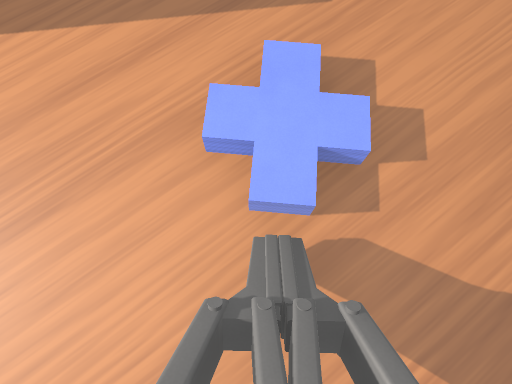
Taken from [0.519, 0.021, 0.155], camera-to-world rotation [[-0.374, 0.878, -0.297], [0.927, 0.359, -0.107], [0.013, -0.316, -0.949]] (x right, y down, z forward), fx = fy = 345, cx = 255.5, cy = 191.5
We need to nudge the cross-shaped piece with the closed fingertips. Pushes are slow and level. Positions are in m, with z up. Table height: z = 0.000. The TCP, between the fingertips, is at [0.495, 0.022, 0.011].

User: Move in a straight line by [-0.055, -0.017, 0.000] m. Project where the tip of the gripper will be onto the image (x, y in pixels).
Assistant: [284, 129]

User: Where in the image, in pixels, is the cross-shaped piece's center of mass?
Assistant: [286, 124]

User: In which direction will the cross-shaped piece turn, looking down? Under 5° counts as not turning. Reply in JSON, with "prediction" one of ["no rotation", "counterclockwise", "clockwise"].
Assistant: {"prediction": "no rotation"}

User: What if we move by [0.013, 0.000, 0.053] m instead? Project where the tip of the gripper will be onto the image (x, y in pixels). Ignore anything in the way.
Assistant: [272, 268]

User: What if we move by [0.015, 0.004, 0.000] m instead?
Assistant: [272, 288]
